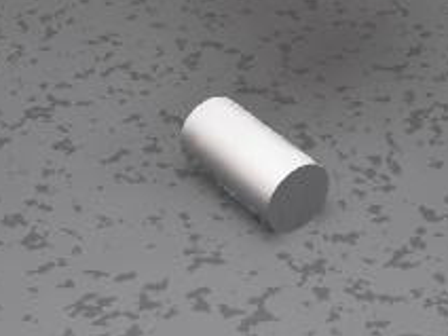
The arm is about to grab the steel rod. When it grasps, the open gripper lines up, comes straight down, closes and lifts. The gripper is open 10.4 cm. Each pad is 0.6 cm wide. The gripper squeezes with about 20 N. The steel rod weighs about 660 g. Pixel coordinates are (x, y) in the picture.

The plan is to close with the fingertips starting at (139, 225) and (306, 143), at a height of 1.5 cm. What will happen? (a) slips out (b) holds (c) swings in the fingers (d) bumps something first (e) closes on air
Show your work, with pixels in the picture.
Way in: clear.
The fingers overlap it by 2.3 cm from their tips.
Width at the pads: 3.7 cm
Once gripped, the pads press on it head-on.
Weight: about 660 g
Center of mass: (252, 162), 0.0 cm horizontally from the middle of where it's gripped
The pads can hold that.
Answer: b
